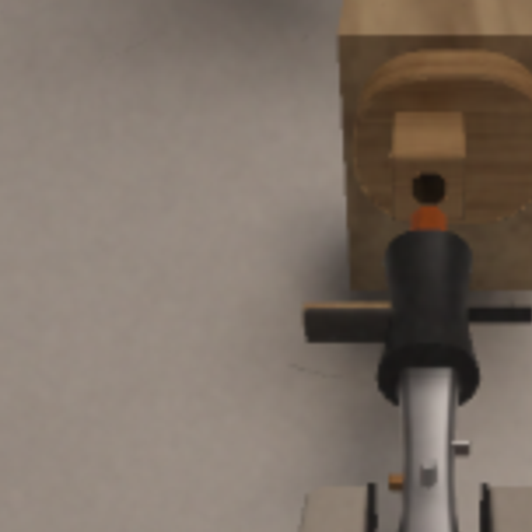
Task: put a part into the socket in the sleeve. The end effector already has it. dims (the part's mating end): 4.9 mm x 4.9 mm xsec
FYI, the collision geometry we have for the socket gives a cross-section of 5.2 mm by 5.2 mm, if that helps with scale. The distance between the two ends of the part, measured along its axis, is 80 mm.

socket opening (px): (428, 189)
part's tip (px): (428, 220)
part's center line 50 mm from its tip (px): (428, 473)
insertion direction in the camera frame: [0.00, -0.60, 0.80]
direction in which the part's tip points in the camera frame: [0.00, -0.60, 0.80]
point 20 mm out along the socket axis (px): (428, 265)
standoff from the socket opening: 8.6 mm
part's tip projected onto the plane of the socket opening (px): (428, 189)
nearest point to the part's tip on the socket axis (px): (428, 220)
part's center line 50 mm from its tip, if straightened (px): (428, 473)
